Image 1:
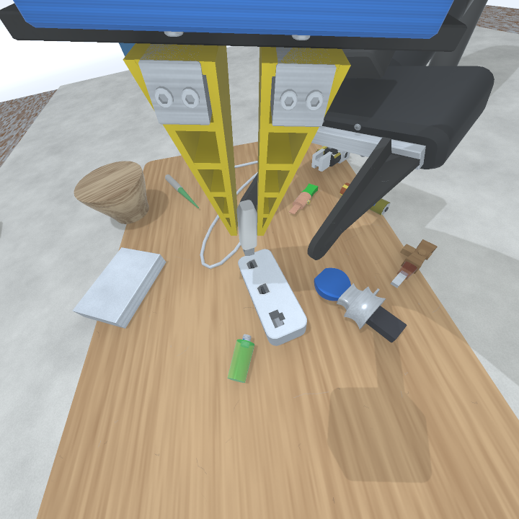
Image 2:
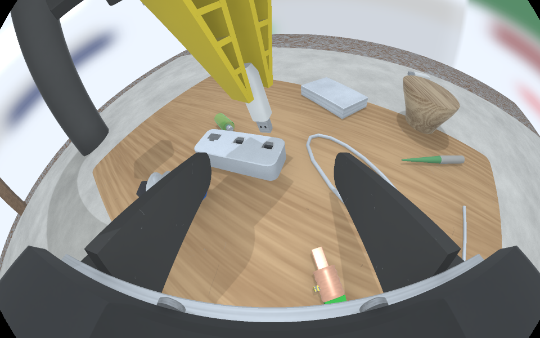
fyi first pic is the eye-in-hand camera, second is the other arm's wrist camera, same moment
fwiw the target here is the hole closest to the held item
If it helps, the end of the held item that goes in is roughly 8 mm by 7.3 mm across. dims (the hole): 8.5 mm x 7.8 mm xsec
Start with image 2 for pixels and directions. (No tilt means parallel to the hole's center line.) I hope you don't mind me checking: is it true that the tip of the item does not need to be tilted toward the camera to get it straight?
No
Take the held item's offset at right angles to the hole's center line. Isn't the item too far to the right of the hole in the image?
Yes
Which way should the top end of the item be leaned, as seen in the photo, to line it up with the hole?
Right
